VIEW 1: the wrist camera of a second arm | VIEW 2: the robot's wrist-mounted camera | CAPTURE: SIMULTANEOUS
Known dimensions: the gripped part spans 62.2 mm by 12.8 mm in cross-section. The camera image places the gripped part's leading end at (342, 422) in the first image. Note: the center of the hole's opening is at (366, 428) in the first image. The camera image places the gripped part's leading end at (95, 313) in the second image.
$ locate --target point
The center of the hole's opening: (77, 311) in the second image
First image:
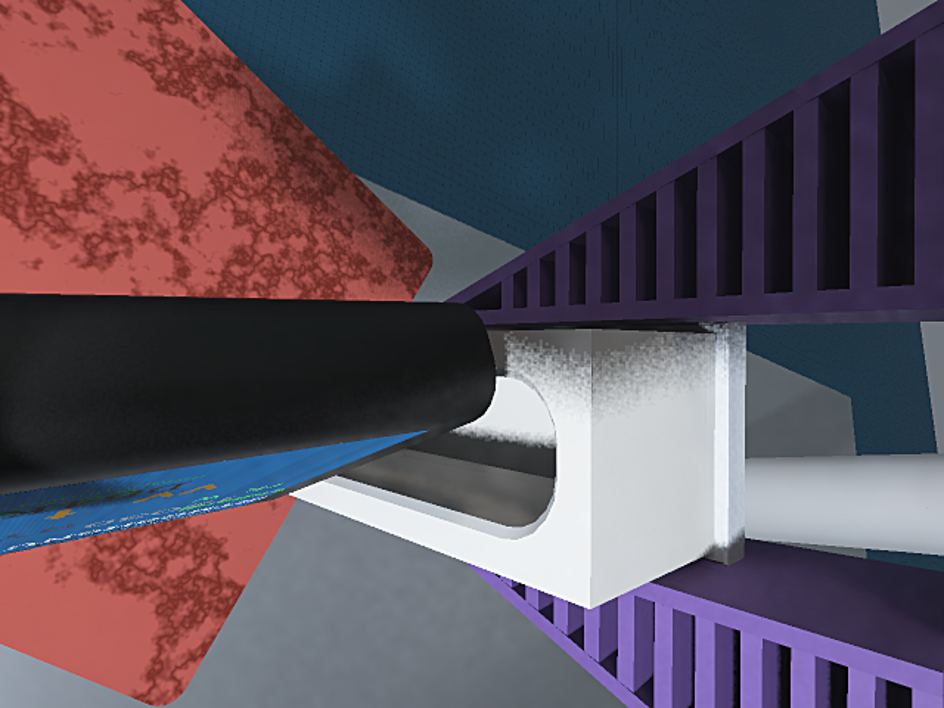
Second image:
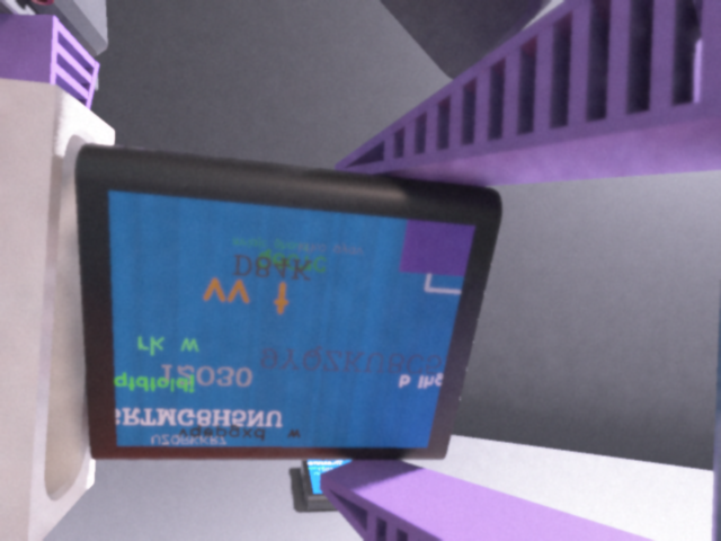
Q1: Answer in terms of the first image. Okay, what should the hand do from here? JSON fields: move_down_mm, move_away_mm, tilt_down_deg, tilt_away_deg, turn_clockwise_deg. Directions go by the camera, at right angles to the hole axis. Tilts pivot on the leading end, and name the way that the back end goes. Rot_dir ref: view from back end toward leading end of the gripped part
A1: {"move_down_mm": 1.2, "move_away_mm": 0.2, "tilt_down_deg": -2, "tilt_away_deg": -1, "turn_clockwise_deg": 19}
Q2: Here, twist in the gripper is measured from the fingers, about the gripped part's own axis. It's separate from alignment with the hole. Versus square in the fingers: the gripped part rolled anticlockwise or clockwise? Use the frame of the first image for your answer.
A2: anticlockwise
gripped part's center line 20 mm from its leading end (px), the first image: (187, 442)
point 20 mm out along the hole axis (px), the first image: (221, 443)
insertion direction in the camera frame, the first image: [0.74, 0.00, 0.68]
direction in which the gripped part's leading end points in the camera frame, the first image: [0.75, -0.03, 0.66]
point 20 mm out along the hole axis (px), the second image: (187, 315)
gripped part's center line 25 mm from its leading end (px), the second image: (233, 320)
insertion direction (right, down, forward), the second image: [-0.99, -0.05, -0.15]
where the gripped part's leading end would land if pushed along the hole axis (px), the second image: (74, 312)
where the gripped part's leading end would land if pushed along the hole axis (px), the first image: (366, 420)
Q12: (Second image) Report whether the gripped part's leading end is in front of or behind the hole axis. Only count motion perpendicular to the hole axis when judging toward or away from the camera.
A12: in front
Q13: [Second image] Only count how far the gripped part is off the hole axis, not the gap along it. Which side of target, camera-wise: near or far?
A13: Near.
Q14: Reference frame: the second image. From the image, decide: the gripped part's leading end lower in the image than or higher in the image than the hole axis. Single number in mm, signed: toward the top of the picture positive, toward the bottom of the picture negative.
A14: 0
